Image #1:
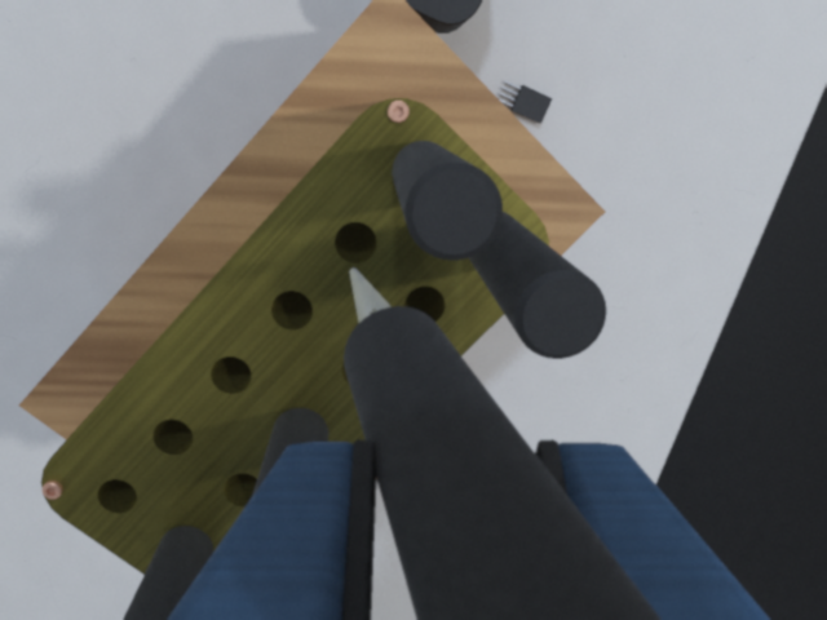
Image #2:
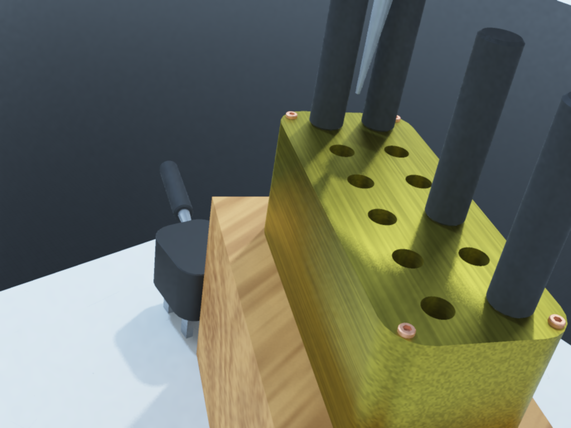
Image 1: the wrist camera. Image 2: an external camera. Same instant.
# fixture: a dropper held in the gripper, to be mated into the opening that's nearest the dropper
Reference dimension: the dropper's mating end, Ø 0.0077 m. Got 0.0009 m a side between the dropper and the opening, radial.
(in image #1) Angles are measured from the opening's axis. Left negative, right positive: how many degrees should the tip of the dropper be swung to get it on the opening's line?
8°
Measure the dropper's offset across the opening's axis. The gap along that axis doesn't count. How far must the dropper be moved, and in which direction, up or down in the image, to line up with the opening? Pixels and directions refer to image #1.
1.3 mm up
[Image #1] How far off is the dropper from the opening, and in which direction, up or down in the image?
1.3 mm down
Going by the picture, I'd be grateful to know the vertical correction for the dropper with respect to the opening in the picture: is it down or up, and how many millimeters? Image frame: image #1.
Up, 1.3 mm
